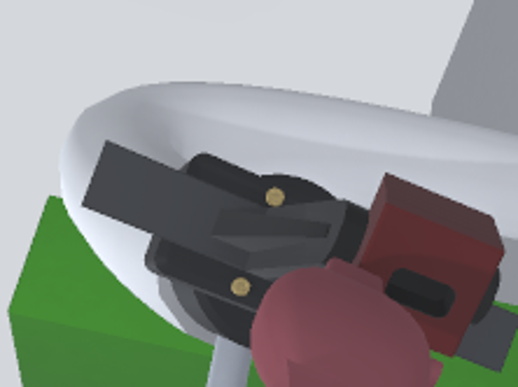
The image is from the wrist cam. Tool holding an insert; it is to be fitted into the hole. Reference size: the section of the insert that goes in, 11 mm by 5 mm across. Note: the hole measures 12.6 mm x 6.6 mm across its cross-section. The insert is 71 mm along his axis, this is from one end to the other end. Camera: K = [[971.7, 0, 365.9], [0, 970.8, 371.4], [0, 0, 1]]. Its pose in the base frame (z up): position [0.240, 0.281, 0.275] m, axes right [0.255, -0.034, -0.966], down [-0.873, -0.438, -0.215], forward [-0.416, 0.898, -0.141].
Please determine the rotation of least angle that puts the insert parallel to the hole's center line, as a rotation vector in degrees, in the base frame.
[1, 0, 1]
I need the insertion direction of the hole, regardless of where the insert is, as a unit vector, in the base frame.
[0.00, 1.00, -0.05]
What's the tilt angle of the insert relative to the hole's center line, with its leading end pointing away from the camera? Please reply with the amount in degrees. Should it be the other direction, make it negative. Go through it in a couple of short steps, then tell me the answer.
Leading end at [352, 278]
30 mm back along its center line: [342, 345]
If it were straight, that would be at [347, 343]
The difference has a component of 2.3 px further from the camera
At about 5.86 px/mm, that's 2.3 / 5.86 = 0.4 mm
Its tail end leans asin(0.4 / 30) = 1° that way, so its leading end points nearer to the camera
Answer: -1
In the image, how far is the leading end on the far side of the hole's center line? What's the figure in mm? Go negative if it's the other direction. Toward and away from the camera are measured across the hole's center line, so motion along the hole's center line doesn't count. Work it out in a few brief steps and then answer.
Leading end at [352, 278], hole at [420, 293]
Gap along the axis ≈ 0.3 mm
Pushed straight in, it lands at [353, 277]
Its miss has a component of 16.5 px nearer to the camera
Scale that way ≈ 5.09 px/mm
Offset = 16.5 / 5.09 = 3.2 mm
Answer: -3.2
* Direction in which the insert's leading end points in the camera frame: [0.04, -0.44, 0.90]
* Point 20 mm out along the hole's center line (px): [424, 335]
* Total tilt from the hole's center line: 2°
